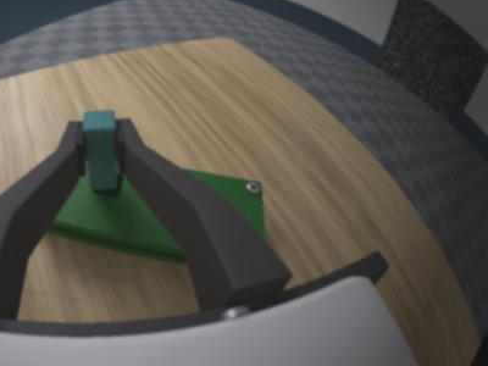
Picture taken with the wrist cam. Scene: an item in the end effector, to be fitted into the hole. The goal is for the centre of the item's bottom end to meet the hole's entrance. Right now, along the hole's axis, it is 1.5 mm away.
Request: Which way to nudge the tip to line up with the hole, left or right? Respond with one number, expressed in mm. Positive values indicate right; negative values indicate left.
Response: +2.2

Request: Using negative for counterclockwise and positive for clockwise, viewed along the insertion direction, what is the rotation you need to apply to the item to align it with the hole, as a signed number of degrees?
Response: +18°

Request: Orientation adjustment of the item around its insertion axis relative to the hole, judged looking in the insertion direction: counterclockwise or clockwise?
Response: clockwise

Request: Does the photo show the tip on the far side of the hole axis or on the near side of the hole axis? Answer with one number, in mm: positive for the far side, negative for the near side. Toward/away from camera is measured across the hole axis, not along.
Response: +0.8

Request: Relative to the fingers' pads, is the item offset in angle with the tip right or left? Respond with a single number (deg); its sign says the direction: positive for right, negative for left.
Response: +1

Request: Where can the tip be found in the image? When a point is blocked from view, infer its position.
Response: (103, 180)

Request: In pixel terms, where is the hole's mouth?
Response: (108, 183)

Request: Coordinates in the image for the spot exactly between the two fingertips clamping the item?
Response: (100, 134)

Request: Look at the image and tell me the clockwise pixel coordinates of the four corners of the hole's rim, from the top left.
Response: (98, 170), (124, 175), (118, 197), (90, 191)

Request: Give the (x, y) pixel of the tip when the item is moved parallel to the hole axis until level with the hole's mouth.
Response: (103, 182)

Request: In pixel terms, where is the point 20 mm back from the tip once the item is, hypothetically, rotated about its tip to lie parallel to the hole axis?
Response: (101, 149)
